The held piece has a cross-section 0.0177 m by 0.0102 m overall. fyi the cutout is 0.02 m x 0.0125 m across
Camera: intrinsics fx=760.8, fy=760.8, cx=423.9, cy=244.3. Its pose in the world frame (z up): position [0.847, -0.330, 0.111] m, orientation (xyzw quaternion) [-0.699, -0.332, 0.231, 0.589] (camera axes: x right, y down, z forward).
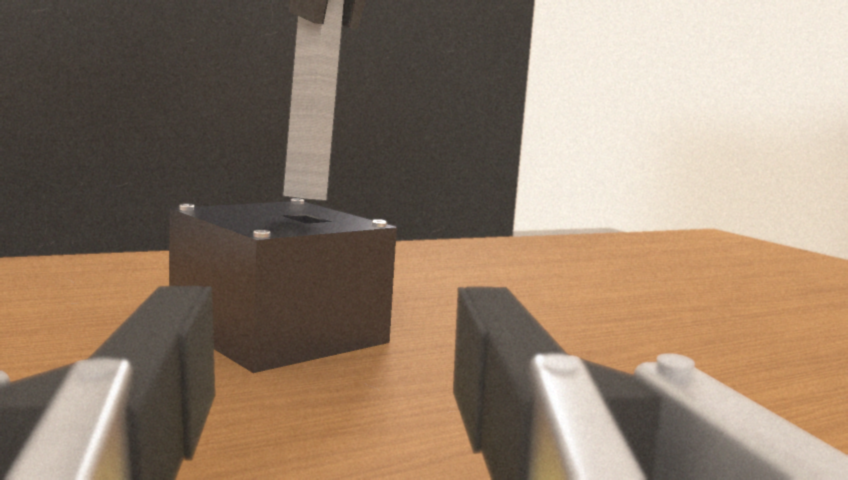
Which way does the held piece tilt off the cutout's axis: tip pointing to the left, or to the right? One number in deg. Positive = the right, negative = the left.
-2.6
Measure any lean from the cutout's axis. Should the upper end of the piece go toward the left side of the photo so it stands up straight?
Yes
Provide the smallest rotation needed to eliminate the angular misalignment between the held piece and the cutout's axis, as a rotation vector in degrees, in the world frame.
[6, 4, 0]
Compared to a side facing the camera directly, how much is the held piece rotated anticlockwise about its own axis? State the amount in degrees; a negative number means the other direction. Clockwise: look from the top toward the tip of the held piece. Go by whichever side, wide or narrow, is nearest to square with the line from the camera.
35.2
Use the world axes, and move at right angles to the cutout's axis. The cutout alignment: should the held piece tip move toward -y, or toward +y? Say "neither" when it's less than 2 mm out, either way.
neither
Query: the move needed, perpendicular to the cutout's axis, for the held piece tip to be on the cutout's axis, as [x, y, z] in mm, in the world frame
[1.9, -0.2, 0.0]
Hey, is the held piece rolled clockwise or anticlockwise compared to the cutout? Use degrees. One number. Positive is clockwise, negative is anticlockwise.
-1.0
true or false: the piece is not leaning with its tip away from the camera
true
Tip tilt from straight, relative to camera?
6.9° toward the camera.
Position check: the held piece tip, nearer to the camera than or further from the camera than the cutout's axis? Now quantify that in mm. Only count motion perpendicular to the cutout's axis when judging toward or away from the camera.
Unclear from this view: somewhere between 7.0 mm nearer and 4.0 mm further. I'd look again from closer, or from another side.
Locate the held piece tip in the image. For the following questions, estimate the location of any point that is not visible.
(304, 197)
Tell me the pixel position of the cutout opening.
(305, 218)
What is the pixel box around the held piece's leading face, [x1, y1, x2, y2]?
[283, 195, 326, 200]
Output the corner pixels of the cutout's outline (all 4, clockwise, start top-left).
(281, 215), (305, 213), (330, 221), (306, 223)
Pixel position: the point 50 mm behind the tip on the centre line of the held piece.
(314, 82)
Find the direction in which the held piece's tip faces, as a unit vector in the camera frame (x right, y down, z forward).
[-0.10, 0.99, 0.07]
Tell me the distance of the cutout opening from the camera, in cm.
33.7 cm
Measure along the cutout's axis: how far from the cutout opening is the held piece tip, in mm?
8.9 mm
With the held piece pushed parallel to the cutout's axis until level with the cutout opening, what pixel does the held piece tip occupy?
(303, 217)
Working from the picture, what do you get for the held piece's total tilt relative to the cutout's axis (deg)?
7.3 deg
